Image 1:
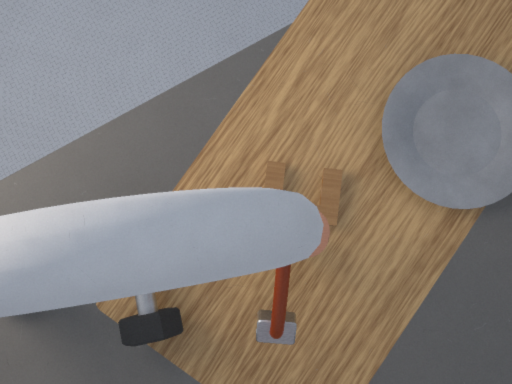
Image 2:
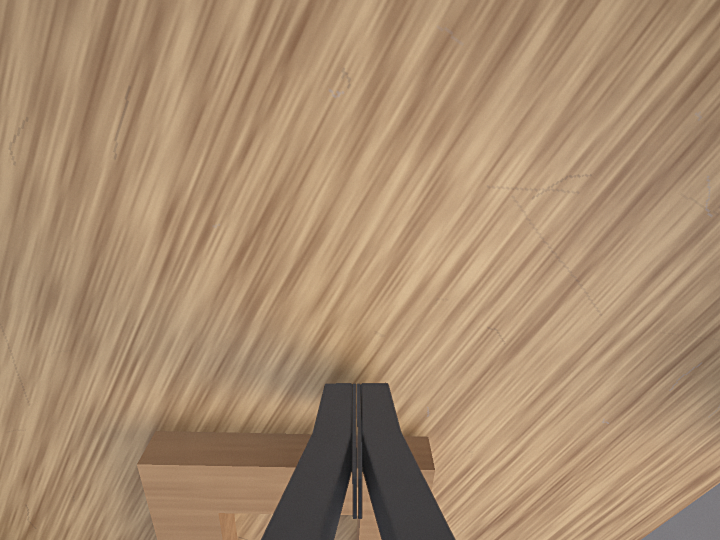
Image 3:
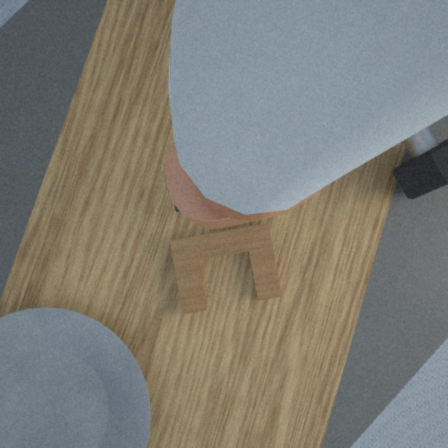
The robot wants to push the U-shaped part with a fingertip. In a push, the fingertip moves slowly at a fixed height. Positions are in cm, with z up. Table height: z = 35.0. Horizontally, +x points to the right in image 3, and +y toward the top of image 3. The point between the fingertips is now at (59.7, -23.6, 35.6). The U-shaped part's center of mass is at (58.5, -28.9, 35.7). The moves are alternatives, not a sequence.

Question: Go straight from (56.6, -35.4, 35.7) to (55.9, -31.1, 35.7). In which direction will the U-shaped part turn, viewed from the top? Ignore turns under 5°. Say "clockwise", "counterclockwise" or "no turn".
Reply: clockwise

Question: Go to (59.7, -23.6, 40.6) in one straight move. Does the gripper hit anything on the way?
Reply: No

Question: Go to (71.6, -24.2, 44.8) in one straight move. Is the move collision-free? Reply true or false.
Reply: true

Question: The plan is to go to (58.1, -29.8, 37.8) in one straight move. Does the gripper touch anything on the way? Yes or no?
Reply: Yes

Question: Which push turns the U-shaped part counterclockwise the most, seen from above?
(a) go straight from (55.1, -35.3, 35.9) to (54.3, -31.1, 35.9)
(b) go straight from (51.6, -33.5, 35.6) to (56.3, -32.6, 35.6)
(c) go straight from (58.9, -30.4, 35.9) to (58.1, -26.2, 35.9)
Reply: (b)

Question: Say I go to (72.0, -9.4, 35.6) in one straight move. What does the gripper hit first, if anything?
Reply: The dumbbell

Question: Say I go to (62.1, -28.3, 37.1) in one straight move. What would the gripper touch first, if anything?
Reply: The U-shaped part

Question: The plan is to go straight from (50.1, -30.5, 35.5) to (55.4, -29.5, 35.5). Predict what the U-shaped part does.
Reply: It slides along with almost no turn.

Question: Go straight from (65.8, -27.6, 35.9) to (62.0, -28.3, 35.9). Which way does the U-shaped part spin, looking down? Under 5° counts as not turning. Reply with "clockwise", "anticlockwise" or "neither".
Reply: neither

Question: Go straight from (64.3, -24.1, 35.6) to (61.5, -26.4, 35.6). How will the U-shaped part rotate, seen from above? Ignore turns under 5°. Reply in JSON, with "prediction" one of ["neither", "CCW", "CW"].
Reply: {"prediction": "neither"}

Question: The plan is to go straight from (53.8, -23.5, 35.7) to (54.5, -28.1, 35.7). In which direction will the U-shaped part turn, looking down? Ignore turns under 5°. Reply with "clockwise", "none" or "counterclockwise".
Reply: counterclockwise
